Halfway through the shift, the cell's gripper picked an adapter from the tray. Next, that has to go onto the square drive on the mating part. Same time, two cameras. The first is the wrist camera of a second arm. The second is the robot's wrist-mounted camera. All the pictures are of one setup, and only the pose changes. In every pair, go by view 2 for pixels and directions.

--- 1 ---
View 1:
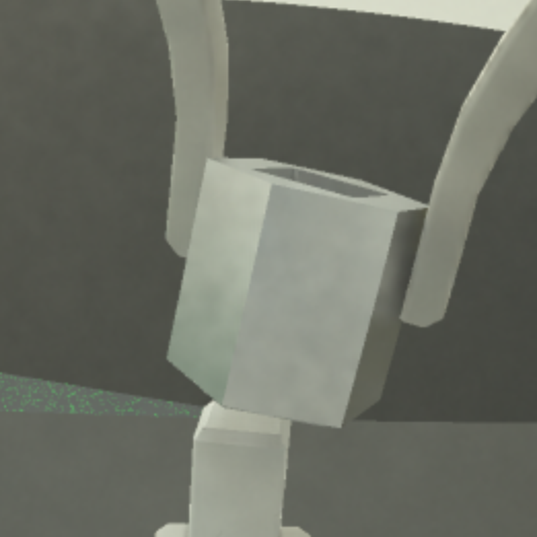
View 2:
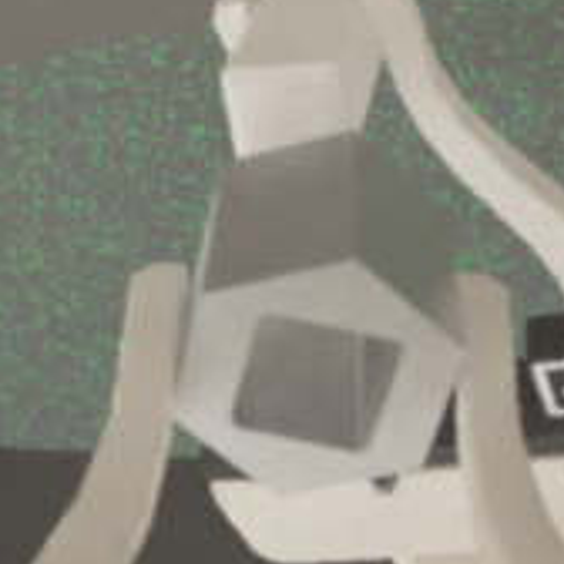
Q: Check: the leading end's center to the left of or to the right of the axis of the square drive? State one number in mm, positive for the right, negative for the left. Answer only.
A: 8
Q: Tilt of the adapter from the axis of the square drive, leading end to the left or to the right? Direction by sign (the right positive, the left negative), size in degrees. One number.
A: -7
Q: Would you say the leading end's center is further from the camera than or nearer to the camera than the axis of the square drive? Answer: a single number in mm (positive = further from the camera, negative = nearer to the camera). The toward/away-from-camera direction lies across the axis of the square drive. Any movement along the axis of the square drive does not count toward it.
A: 7
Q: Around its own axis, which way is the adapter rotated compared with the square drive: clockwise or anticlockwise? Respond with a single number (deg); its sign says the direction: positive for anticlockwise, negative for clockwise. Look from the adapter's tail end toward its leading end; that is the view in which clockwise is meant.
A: -23
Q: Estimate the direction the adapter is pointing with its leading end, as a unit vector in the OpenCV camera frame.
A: [0.07, -0.32, 0.94]

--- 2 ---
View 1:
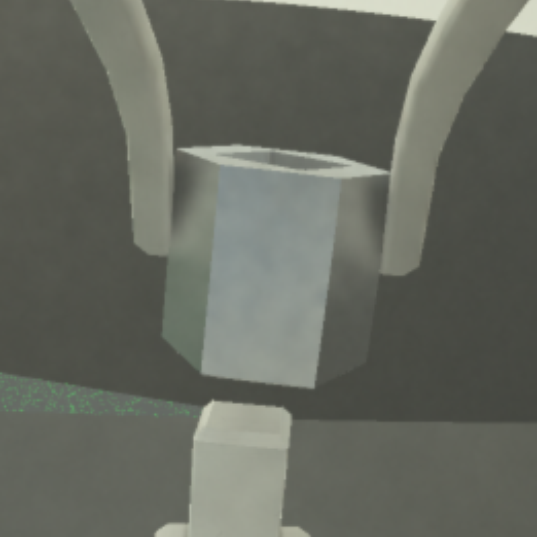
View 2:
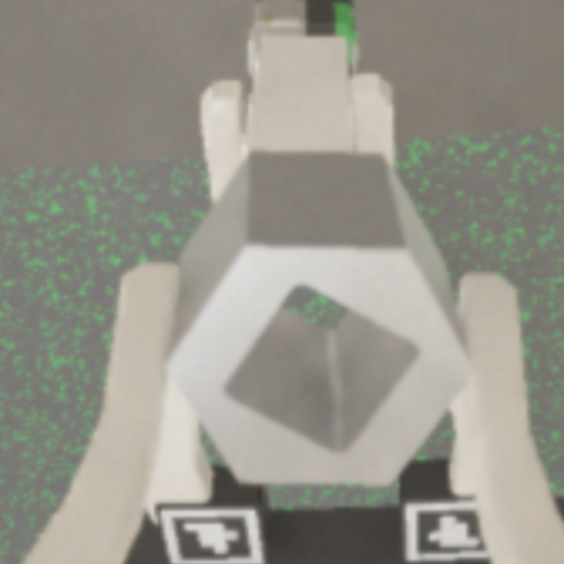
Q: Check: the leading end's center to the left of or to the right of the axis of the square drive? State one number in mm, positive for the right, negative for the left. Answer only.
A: 2
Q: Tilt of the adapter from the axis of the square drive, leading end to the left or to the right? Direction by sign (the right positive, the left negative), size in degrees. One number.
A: -2
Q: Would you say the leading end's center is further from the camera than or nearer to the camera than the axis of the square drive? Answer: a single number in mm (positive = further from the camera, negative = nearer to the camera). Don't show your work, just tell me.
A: 2
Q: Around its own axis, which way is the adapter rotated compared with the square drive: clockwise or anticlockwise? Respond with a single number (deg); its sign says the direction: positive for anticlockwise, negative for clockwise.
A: -30
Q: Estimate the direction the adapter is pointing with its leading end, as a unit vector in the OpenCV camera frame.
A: [0.02, -0.19, 0.98]

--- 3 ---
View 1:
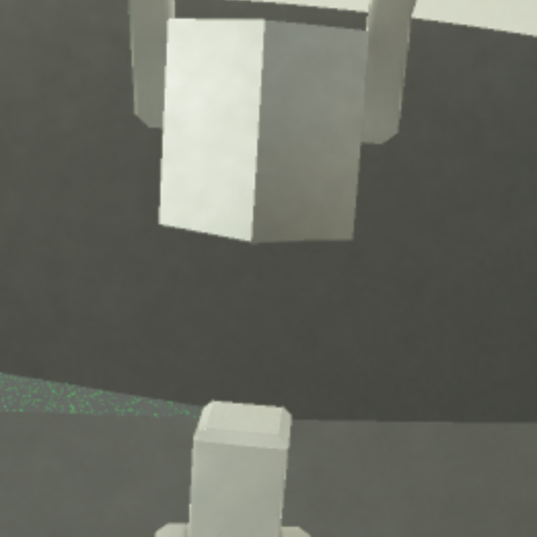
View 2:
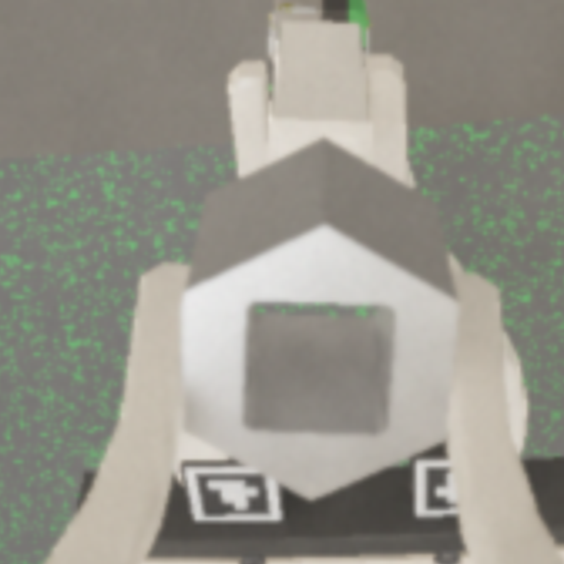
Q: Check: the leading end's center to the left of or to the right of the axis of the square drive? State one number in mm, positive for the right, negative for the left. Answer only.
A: 0
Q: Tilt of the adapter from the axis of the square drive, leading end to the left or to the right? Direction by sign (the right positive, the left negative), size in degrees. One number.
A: 0
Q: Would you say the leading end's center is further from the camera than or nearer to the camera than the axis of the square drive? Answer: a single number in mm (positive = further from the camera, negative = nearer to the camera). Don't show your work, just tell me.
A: 0
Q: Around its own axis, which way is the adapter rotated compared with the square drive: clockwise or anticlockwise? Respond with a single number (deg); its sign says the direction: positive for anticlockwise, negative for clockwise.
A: 0
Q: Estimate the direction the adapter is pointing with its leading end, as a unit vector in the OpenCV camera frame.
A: [0.06, -0.18, 0.98]

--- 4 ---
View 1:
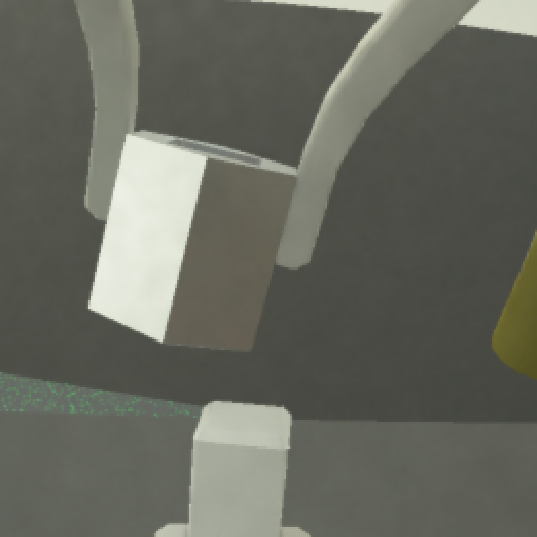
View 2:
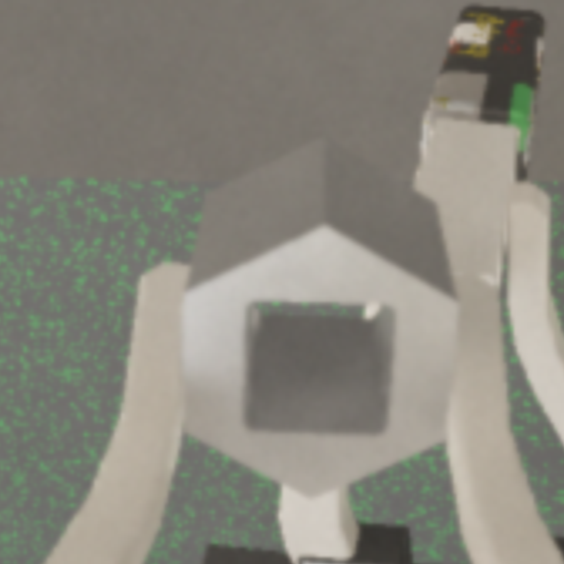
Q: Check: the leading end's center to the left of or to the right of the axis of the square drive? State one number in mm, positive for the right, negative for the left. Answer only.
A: -14
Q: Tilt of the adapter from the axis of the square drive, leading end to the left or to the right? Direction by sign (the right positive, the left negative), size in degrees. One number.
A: -10
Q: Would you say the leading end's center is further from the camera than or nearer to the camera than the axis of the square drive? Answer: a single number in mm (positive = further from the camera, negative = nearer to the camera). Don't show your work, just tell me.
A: -8
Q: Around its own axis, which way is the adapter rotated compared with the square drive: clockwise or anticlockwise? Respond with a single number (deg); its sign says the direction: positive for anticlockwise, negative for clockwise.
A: 1
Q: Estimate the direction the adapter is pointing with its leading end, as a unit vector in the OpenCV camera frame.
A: [0.06, -0.18, 0.98]

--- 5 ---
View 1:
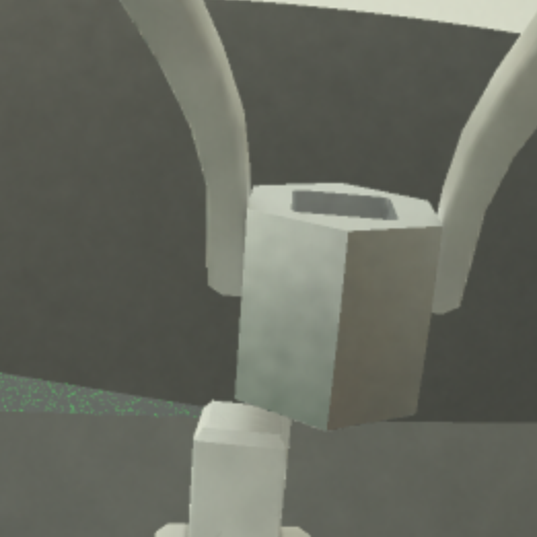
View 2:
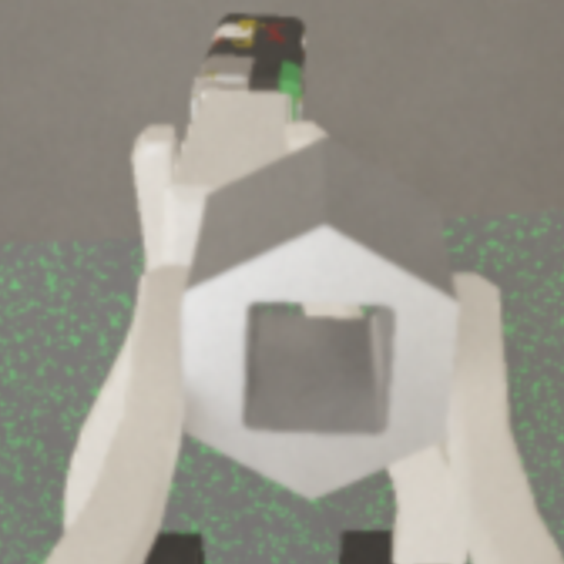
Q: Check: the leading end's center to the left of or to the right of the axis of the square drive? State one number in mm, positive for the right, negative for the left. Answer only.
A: 10
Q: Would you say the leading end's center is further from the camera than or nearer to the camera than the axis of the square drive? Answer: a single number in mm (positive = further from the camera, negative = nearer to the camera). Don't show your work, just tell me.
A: -2
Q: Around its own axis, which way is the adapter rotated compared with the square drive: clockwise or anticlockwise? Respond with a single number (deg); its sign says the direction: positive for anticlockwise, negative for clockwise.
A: 1
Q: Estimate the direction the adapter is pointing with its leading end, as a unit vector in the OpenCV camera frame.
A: [0.06, -0.18, 0.98]

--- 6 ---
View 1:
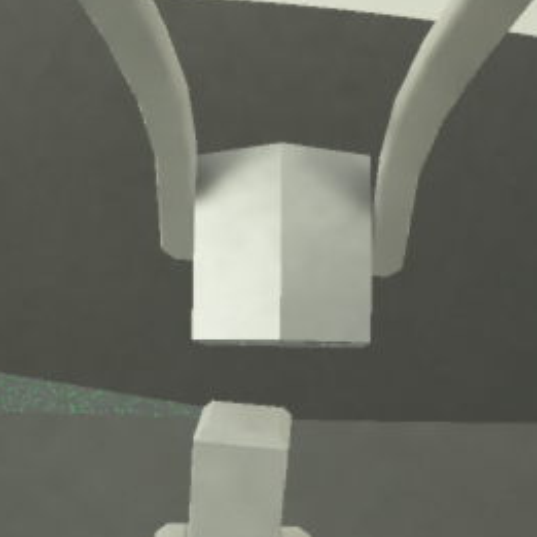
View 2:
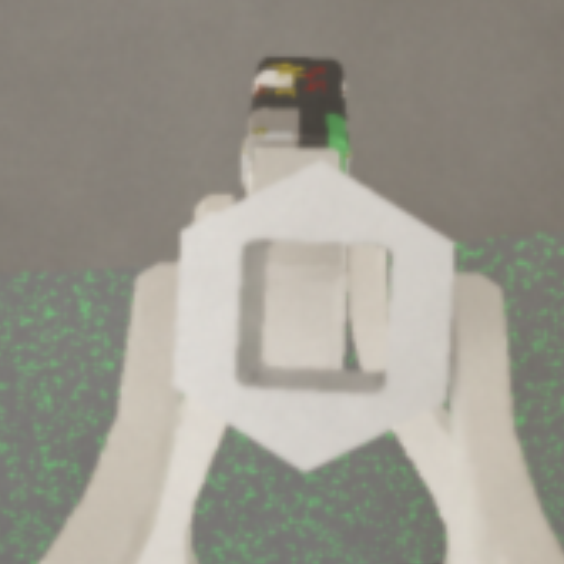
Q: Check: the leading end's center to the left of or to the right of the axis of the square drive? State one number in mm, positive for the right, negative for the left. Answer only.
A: 4
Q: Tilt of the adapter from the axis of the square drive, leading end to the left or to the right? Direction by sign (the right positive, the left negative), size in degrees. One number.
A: 4
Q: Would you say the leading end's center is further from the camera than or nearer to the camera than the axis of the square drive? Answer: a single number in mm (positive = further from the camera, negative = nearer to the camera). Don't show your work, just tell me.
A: -5
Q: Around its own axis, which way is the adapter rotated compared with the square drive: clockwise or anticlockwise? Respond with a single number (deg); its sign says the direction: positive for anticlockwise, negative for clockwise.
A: 0
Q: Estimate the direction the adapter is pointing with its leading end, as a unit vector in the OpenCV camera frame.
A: [0.12, 0.22, 0.97]
